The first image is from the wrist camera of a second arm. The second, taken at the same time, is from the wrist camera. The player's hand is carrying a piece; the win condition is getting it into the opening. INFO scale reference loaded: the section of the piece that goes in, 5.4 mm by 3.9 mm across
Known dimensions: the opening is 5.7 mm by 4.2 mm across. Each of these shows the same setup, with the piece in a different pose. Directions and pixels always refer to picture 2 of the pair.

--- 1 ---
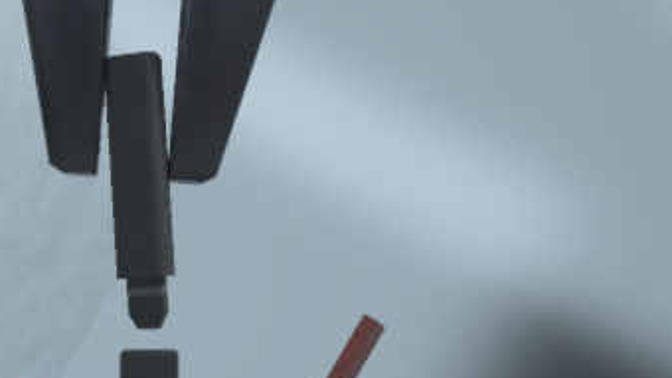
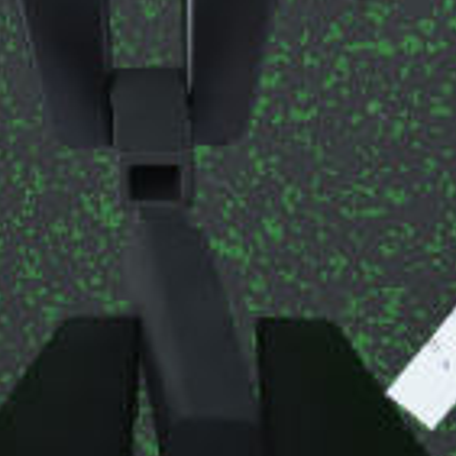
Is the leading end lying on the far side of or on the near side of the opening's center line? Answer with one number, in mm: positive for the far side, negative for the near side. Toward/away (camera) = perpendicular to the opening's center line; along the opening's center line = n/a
2
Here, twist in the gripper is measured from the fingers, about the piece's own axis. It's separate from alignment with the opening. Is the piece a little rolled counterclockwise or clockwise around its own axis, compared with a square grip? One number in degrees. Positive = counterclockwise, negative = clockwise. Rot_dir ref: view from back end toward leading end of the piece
-12
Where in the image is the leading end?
(156, 215)
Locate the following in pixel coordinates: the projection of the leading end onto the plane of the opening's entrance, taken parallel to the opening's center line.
(155, 202)
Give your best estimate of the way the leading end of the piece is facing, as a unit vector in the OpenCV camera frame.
[-0.11, -0.33, 0.94]
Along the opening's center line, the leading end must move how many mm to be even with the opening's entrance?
3 mm

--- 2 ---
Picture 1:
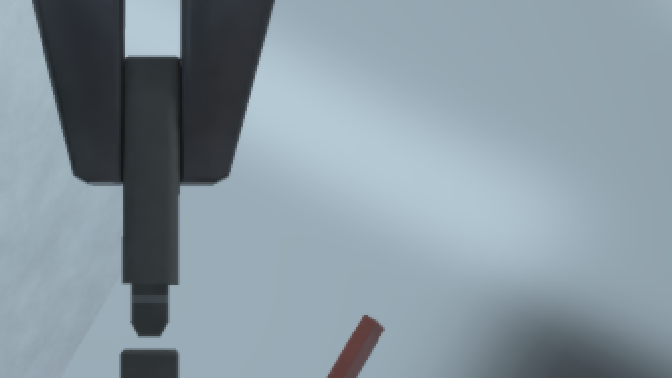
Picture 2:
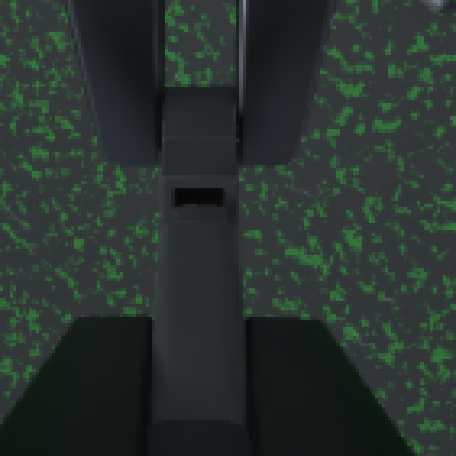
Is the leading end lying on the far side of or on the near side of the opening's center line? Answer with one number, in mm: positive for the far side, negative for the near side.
0
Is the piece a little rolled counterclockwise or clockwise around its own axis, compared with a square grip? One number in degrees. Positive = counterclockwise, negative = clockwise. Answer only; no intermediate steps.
0
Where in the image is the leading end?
(199, 214)
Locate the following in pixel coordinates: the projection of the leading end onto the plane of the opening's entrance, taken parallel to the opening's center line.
(199, 205)
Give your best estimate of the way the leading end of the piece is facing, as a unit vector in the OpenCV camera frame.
[0.03, -0.34, 0.94]
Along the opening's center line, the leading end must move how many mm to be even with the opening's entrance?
2 mm

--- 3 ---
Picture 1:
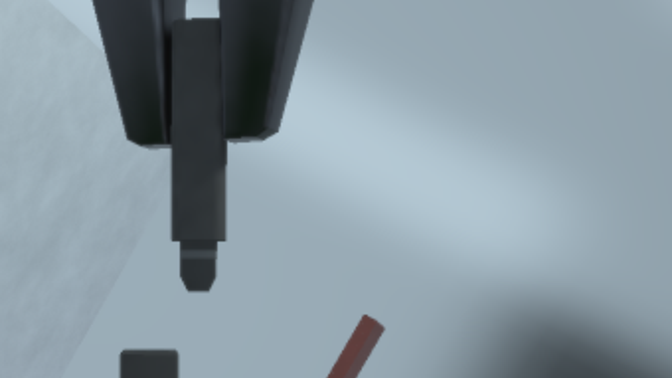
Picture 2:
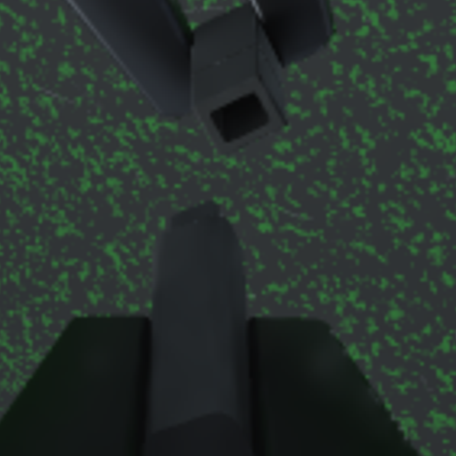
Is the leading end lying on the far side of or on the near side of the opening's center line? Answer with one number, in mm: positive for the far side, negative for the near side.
7
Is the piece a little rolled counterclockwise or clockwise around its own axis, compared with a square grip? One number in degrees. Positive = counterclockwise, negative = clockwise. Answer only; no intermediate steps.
23
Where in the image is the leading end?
(199, 214)
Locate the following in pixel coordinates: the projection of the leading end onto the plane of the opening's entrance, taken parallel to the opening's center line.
(199, 176)
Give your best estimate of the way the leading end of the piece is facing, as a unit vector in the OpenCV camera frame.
[0.03, -0.34, 0.94]
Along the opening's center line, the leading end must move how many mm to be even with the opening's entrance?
9 mm

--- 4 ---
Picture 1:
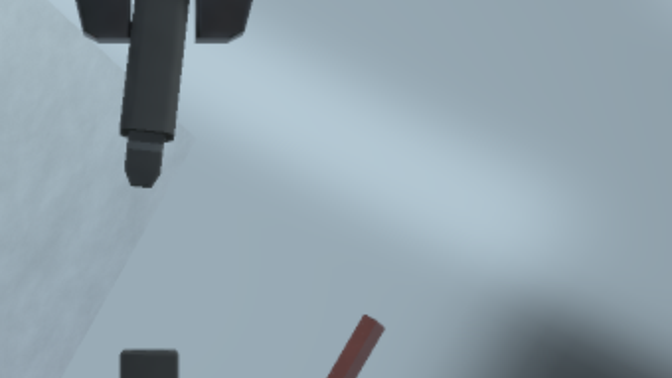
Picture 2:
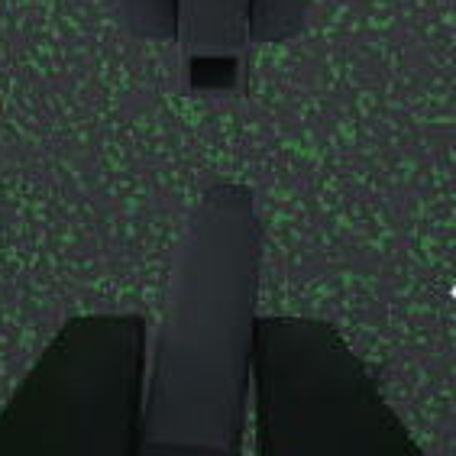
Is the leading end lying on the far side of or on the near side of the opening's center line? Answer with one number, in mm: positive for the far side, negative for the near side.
2
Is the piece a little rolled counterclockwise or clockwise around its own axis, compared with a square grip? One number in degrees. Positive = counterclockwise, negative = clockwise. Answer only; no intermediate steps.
0
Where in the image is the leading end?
(229, 192)
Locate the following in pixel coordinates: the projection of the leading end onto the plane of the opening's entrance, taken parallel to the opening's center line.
(226, 86)
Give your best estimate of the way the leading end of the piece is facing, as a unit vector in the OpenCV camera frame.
[0.14, -0.45, 0.88]
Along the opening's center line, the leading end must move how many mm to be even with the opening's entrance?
24 mm
